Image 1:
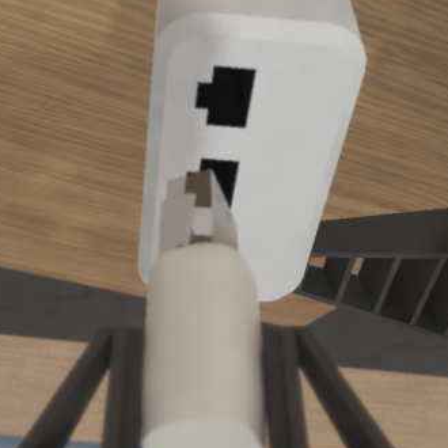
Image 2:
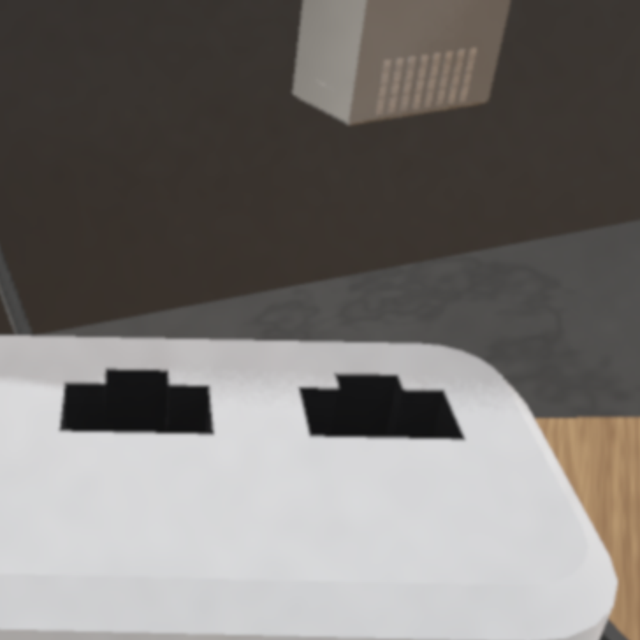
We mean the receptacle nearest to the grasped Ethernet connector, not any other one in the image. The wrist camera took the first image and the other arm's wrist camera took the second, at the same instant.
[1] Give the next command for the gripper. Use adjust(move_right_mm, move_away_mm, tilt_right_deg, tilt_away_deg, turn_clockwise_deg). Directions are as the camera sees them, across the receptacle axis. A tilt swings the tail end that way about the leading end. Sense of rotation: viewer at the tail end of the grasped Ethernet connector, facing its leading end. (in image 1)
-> adjust(4.7, -1.6, 0, 0, 26)
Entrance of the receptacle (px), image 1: (230, 98)
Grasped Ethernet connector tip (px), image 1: (202, 201)
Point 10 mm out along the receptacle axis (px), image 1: (232, 135)
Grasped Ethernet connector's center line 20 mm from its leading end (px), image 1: (203, 309)
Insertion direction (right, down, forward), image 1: [0.01, -0.70, 0.71]
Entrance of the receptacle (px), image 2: (379, 412)
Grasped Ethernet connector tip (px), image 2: (389, 100)
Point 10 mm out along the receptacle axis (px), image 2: (401, 301)
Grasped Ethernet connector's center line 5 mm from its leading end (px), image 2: (401, 25)
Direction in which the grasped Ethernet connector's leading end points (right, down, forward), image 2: [-0.01, 0.81, 0.58]
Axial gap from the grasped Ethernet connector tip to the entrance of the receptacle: 23 mm
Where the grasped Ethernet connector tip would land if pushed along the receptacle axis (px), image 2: (341, 381)
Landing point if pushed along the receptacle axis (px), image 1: (202, 106)
